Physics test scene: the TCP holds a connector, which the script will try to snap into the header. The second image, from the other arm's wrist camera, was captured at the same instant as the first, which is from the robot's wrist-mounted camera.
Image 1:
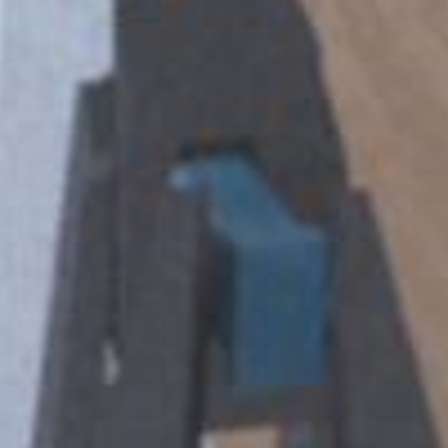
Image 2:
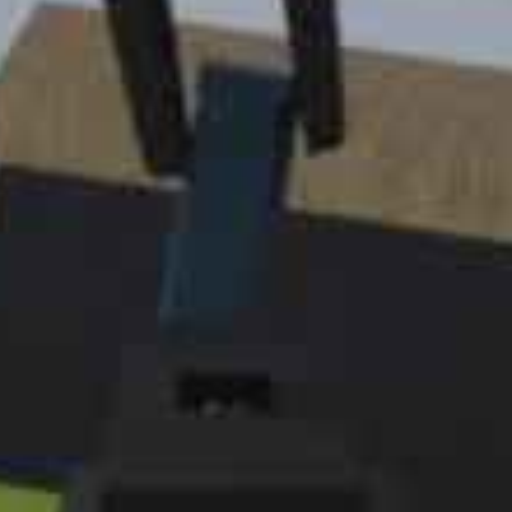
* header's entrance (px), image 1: [217, 194]
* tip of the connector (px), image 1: [207, 212]
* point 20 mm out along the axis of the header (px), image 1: [251, 325]
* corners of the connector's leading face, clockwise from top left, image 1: [172, 163], [245, 154], [242, 261], [169, 271]
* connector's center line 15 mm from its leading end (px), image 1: [265, 293]
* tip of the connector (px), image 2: [204, 318]
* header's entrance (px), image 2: [224, 391]
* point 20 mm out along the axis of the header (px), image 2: [224, 112]
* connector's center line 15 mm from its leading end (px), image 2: [238, 113]
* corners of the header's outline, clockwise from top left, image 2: [178, 373], [270, 373], [272, 411], [174, 411]
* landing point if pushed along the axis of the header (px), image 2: [204, 387]
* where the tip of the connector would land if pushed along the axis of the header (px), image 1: [200, 183]
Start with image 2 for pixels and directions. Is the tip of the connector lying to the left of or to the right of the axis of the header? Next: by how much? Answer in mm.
left, 1.5 mm
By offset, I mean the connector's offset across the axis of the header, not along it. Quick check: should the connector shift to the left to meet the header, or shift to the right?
It should shift to the right.
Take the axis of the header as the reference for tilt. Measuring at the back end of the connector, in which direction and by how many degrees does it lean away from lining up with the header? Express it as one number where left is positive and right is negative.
-10°
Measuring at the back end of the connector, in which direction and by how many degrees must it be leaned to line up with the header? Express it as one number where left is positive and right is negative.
+10°
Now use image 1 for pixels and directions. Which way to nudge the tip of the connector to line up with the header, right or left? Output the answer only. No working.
right
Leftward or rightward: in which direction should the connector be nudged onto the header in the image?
Rightward
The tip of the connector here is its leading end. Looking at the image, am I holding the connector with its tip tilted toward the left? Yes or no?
Yes
